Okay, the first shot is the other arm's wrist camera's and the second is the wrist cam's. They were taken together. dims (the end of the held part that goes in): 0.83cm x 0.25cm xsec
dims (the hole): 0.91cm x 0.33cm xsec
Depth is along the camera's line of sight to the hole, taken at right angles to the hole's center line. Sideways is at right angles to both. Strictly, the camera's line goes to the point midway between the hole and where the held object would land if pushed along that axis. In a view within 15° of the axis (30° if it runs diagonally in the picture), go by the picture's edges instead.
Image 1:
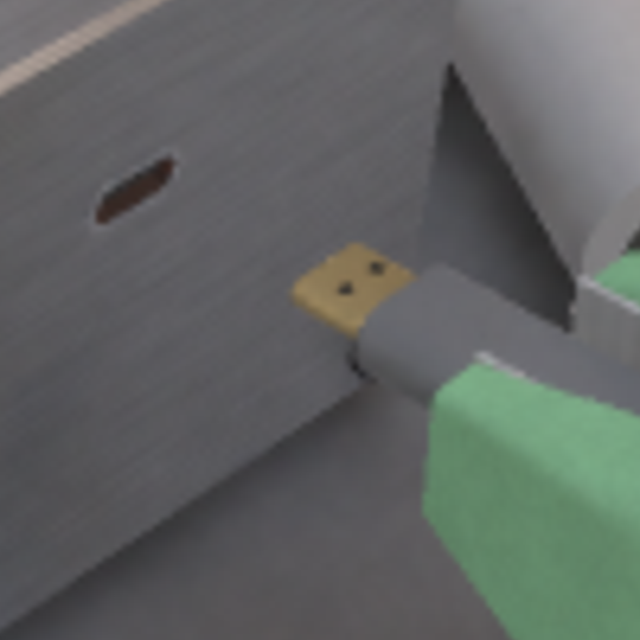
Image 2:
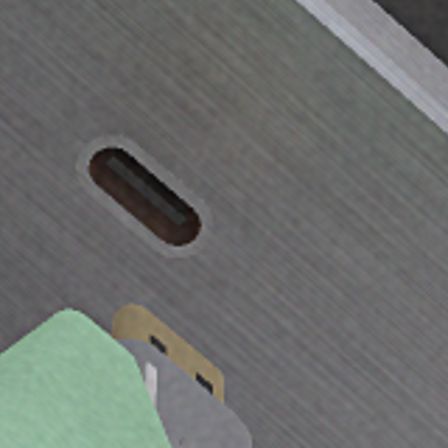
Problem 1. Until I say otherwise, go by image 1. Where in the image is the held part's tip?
[323, 272]
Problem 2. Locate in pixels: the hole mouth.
[134, 190]
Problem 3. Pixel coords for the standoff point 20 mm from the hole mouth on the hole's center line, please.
[339, 327]
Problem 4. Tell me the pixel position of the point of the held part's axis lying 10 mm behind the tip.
[433, 334]
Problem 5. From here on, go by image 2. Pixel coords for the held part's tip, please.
[168, 350]
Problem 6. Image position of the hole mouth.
[145, 196]
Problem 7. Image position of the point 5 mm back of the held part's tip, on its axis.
[166, 392]
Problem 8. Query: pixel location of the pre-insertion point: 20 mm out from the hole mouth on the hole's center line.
[112, 354]
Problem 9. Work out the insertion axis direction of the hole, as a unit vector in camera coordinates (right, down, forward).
[0.06, -0.25, 0.97]
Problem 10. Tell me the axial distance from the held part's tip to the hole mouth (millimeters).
15.5
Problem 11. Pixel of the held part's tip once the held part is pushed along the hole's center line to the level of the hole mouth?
[188, 229]
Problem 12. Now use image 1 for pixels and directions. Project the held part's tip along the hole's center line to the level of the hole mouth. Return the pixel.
[167, 168]
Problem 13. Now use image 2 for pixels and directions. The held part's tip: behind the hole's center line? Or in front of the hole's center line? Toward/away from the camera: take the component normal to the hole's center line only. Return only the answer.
Behind
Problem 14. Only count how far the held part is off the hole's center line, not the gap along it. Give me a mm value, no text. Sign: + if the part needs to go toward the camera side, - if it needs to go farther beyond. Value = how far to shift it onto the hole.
1.8
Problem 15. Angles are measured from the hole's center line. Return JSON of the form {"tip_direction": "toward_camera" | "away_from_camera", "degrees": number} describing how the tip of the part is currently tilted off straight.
{"tip_direction": "away_from_camera", "degrees": 3}
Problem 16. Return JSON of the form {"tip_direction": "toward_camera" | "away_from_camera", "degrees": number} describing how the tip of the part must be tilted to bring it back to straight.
{"tip_direction": "toward_camera", "degrees": 3}
